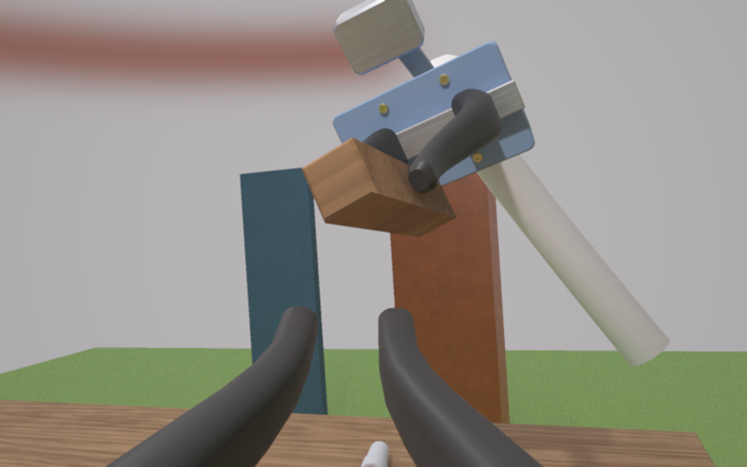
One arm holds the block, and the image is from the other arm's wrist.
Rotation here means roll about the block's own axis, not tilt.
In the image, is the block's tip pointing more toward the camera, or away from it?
Toward

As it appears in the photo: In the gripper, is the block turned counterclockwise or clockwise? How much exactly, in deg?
6 degrees counterclockwise

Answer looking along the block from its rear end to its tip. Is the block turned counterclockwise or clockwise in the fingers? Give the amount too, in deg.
6 degrees clockwise

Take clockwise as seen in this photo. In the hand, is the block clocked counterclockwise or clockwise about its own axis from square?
Counterclockwise
